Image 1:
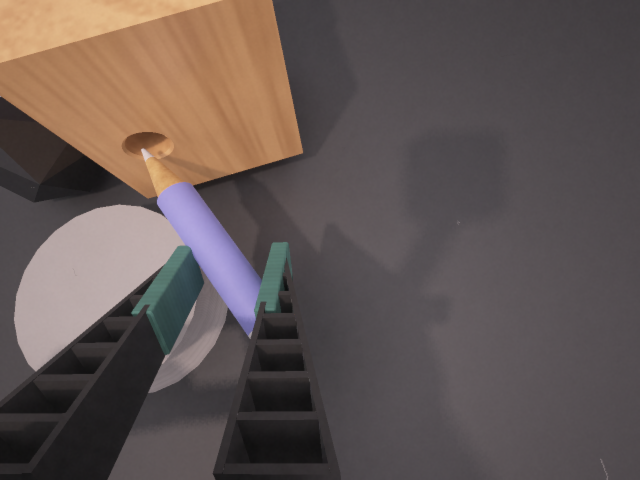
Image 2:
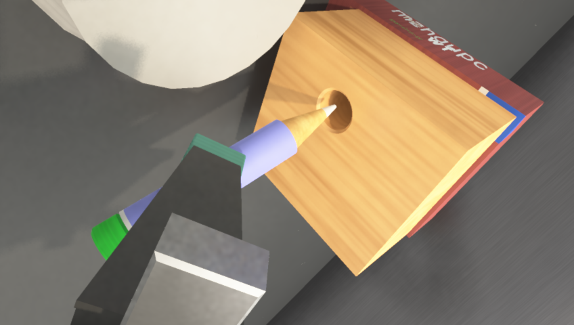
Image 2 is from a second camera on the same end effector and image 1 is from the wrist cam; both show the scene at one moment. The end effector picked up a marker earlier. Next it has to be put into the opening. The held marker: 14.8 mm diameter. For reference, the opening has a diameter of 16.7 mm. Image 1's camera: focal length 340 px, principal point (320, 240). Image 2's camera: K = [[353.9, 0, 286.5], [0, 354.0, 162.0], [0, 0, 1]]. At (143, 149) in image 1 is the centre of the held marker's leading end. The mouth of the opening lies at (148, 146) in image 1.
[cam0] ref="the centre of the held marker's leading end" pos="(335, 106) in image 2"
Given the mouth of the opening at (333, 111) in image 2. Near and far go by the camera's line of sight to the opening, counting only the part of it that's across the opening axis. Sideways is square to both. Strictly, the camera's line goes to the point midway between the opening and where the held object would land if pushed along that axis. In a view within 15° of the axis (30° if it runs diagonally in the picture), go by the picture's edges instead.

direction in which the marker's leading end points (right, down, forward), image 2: [0.79, -0.51, 0.33]
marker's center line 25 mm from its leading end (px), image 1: (175, 195)
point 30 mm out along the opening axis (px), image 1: (160, 213)
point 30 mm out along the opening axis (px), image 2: (279, 128)
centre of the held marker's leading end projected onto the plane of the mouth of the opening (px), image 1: (142, 148)
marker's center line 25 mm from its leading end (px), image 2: (285, 136)
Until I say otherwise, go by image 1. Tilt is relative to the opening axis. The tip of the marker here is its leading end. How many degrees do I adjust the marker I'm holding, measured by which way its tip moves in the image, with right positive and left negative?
20°
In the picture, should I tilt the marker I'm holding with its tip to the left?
No
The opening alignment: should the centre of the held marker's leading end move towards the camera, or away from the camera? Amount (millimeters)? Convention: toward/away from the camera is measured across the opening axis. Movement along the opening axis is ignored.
1 mm towards
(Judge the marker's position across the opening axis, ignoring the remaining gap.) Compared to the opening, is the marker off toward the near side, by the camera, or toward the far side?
Toward the far side, 1 mm.
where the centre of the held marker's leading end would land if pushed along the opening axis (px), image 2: (335, 105)
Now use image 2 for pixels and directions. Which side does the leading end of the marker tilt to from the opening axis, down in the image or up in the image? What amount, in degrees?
12° up
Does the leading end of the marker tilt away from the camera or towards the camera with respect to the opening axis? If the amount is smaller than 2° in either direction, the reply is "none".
towards
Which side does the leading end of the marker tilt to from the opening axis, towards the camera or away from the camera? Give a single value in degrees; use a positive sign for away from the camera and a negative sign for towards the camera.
-18
